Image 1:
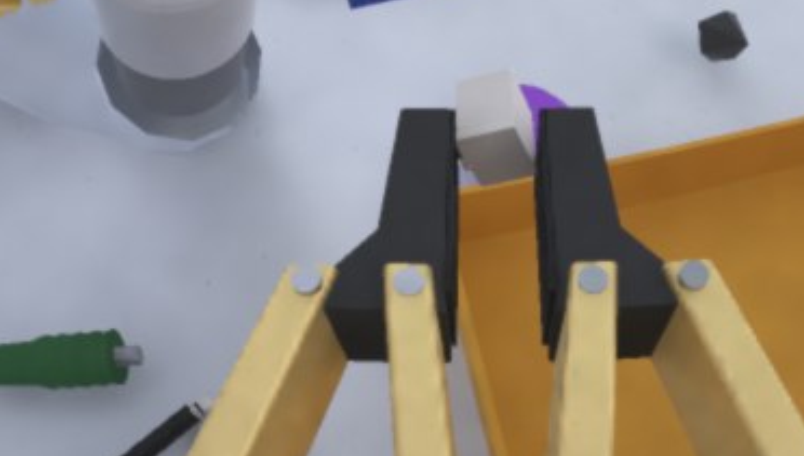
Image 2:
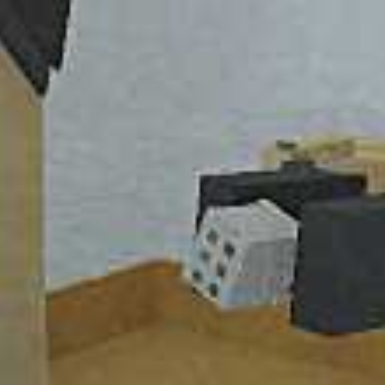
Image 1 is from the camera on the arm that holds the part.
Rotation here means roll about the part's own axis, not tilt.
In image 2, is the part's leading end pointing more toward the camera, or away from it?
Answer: Toward
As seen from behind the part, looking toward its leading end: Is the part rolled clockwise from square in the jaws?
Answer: No
